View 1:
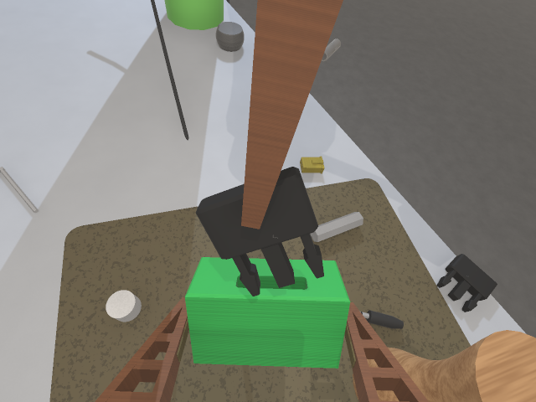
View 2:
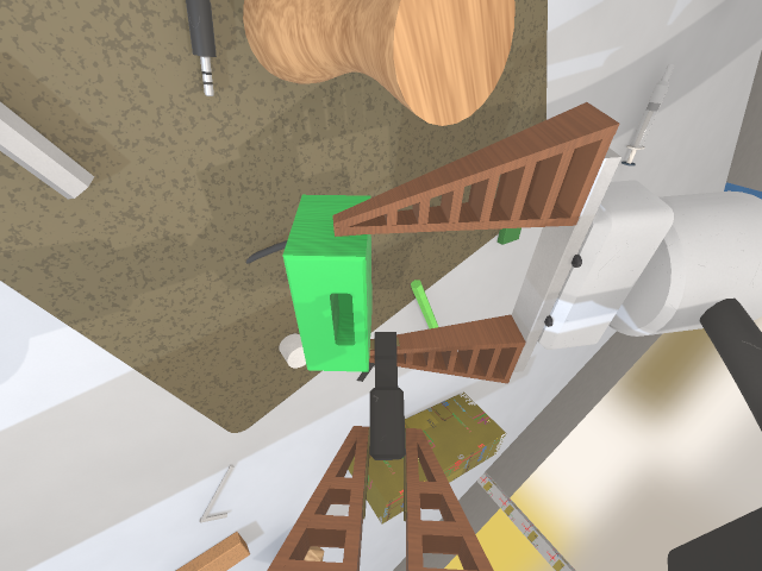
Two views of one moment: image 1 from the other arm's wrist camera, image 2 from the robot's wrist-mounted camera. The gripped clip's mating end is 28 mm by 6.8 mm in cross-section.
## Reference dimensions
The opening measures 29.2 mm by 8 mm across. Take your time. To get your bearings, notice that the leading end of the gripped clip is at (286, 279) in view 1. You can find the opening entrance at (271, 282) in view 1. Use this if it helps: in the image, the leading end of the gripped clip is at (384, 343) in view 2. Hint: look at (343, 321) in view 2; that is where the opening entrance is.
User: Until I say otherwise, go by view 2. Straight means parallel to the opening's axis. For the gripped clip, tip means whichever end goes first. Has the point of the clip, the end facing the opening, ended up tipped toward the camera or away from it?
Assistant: Toward the camera
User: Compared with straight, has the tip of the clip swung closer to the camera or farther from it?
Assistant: closer
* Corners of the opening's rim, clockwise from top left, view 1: (237, 275), (305, 277), (308, 289), (235, 287)
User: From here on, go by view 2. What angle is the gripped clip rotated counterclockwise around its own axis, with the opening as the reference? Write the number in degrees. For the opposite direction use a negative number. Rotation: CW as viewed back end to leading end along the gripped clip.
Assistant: 0
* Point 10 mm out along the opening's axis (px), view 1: (272, 262)
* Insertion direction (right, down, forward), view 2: [0.03, -0.70, 0.71]
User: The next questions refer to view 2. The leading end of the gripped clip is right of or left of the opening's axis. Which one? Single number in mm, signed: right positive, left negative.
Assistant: +15.4
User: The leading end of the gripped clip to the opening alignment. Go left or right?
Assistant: Left
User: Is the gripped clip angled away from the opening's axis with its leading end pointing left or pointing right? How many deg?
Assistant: Left, 4 deg
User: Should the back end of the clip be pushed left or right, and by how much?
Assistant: Left, 4°
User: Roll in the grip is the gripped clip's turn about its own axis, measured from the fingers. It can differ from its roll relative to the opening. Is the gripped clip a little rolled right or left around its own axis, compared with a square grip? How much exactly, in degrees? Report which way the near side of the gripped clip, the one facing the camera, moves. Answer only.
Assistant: Right, 1 deg
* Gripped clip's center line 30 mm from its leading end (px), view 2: (386, 437)
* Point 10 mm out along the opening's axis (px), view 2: (340, 342)
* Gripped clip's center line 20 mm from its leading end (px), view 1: (265, 232)
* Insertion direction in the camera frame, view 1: [-0.01, 0.91, 0.40]
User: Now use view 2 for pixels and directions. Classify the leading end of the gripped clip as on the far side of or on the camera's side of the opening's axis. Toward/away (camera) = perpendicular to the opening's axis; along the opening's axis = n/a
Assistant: Camera's side
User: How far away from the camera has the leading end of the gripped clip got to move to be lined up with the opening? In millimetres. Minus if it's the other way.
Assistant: +6.0
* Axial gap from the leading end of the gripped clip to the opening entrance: 14.0 mm
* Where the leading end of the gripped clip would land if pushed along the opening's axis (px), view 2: (385, 313)
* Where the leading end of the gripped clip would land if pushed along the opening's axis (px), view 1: (285, 311)
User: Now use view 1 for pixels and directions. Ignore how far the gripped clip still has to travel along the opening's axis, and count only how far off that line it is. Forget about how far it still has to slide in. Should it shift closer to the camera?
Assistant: No
